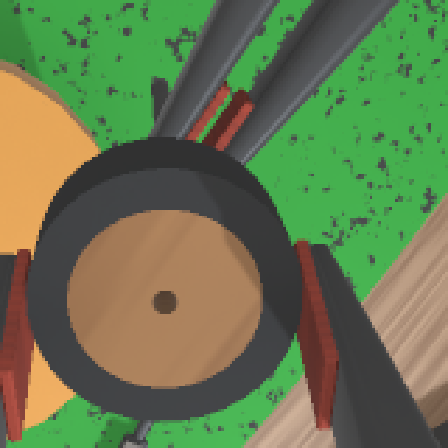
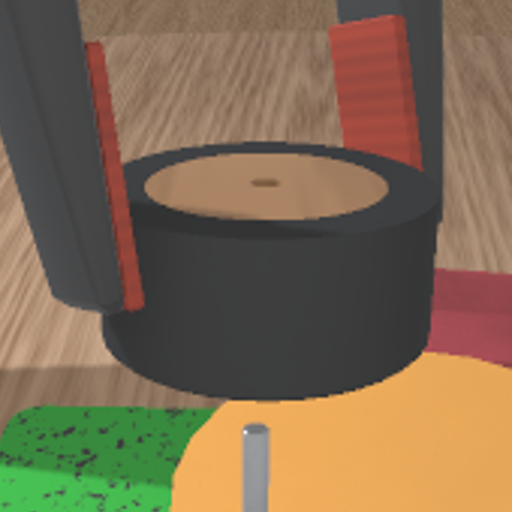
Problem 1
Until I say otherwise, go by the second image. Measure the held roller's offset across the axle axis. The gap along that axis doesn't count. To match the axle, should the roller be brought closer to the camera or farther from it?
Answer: Closer
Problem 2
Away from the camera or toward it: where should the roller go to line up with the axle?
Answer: Toward it
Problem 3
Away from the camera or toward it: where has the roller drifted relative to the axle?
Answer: Away from it
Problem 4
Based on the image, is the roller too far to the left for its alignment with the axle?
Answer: No
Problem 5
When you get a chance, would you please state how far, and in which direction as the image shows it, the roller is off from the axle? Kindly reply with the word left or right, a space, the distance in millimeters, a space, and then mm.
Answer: right 1 mm
